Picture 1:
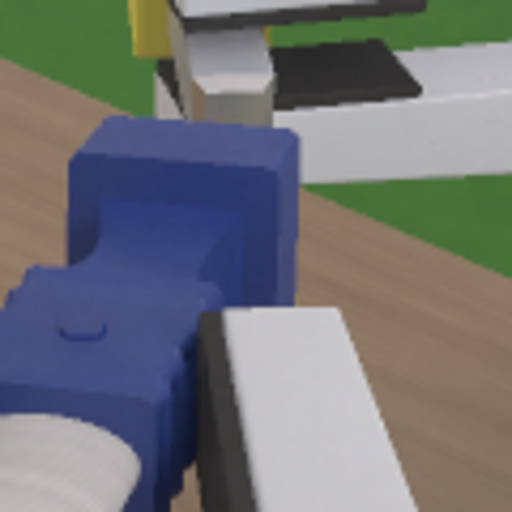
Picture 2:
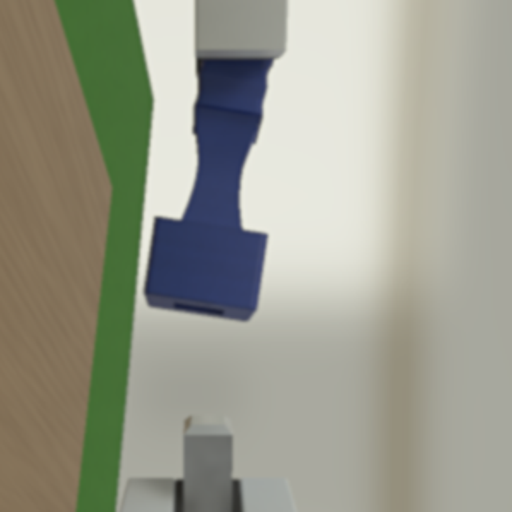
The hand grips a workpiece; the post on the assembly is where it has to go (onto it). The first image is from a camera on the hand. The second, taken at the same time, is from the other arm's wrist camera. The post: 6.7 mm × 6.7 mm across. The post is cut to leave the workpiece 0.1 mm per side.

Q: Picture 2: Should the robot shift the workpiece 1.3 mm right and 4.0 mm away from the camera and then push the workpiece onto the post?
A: No. That move goes the wrong way. Swing the workpiece's tail end 8° left and 16° towards the camera, pivoting on its leading end. Move the workpiece 1.3 mm right and 4.0 mm towards the camera. Then slide it straight on.
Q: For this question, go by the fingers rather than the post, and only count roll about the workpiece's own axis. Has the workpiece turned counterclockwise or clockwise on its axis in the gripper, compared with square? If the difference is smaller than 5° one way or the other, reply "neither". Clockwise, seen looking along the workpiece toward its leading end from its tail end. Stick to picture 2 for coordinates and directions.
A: neither
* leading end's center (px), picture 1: [198, 217]
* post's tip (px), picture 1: [233, 118]
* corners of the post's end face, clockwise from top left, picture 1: [205, 93], [262, 91], [261, 143], [205, 144]
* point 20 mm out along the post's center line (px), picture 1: [261, 234]
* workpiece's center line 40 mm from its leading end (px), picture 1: [60, 440]
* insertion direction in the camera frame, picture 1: [-0.01, -0.44, 0.90]
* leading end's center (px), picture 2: [198, 309]
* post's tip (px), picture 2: [207, 419]
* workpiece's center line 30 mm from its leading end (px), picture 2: [231, 88]
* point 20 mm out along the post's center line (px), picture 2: [208, 272]
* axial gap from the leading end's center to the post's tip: 14.6 mm
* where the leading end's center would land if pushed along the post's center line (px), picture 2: [198, 411]
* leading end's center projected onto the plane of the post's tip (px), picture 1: [183, 133]
